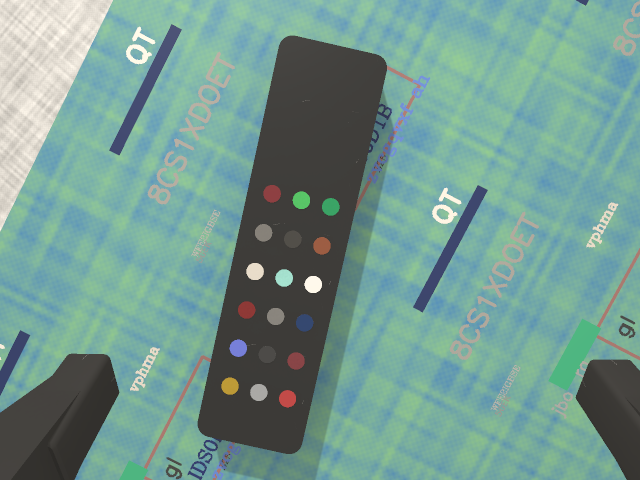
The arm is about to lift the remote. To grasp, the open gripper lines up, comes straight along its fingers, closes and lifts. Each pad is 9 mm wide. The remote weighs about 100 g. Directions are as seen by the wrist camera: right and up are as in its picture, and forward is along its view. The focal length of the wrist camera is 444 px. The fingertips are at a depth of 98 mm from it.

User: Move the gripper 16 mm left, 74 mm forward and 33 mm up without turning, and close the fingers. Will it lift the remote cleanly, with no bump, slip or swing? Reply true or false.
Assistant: false

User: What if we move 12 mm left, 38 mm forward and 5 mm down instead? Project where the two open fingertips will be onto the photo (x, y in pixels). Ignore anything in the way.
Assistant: (132, 351) and (467, 355)
